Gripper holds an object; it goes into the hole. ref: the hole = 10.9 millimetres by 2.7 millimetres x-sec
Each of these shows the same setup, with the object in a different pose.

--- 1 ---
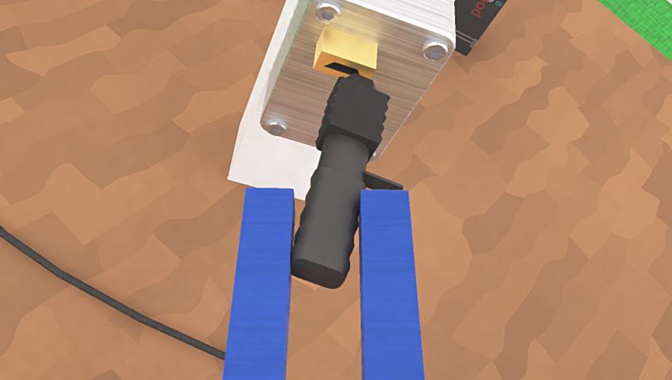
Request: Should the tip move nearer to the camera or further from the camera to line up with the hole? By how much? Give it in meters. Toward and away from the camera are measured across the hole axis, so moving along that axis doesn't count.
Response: Nearer, 0.0013 m

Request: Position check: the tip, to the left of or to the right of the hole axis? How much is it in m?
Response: Right, 0.0052 m

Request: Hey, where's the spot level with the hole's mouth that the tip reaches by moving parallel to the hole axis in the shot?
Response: (363, 74)

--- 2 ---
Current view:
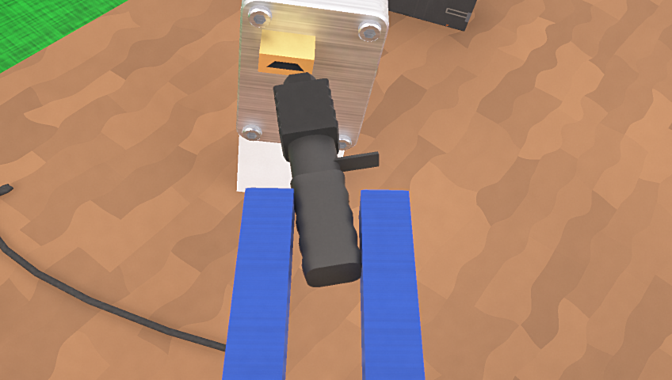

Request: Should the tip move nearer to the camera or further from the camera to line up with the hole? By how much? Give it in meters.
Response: Further, 0.0065 m

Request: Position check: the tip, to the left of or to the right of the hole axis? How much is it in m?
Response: Right, 0.0037 m

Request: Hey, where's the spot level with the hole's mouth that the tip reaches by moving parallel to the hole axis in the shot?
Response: (300, 49)
